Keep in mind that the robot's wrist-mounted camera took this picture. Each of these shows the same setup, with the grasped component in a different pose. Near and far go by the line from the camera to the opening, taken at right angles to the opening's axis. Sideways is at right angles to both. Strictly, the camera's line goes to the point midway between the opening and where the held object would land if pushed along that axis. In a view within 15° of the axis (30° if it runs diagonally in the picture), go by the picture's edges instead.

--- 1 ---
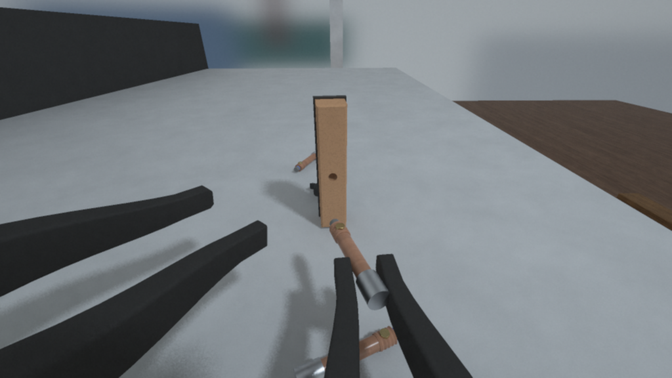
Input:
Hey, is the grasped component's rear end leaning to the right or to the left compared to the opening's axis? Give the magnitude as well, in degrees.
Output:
14 degrees right

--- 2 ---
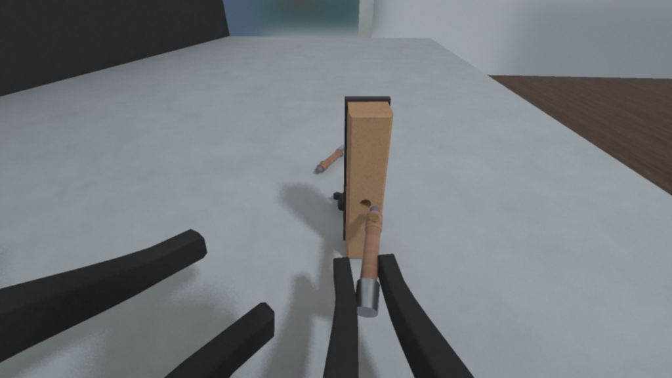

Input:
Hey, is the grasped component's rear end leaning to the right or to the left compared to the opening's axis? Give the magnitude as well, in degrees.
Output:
11 degrees left

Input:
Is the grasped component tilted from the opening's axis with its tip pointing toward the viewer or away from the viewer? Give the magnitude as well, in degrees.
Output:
7 degrees toward

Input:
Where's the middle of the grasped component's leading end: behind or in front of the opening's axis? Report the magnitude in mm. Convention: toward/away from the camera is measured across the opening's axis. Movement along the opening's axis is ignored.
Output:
0.6 mm in front

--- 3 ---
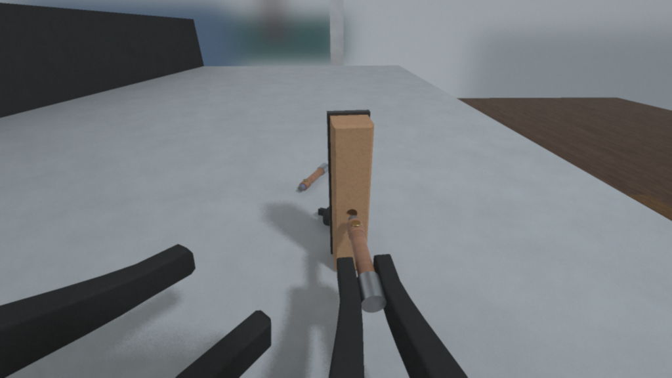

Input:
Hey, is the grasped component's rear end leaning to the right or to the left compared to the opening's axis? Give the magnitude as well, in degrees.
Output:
0 degrees

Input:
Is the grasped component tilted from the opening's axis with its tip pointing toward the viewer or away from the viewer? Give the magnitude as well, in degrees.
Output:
0 degrees

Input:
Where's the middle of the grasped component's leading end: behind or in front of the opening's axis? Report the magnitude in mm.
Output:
0.0 mm

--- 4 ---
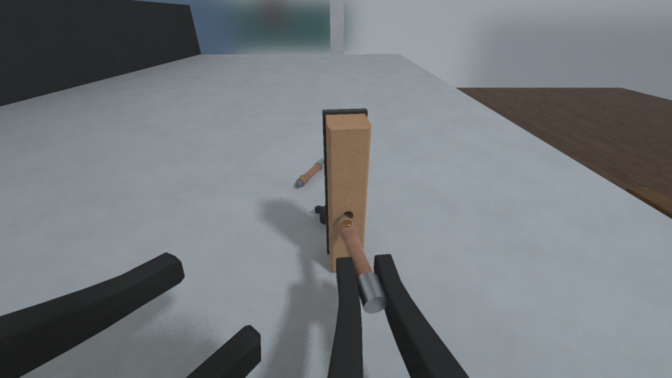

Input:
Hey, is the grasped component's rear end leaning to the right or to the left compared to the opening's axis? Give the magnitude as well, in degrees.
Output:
7 degrees right

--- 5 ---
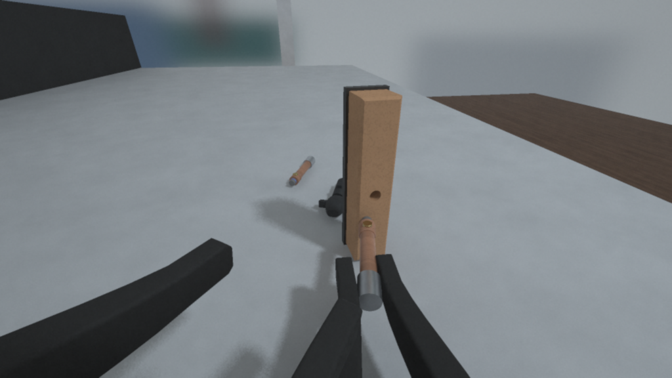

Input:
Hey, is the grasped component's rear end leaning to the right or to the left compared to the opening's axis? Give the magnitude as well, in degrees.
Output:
16 degrees left

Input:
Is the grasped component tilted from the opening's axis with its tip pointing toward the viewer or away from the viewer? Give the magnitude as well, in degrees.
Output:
12 degrees away

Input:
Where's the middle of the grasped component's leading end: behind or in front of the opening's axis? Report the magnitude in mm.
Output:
10.7 mm behind
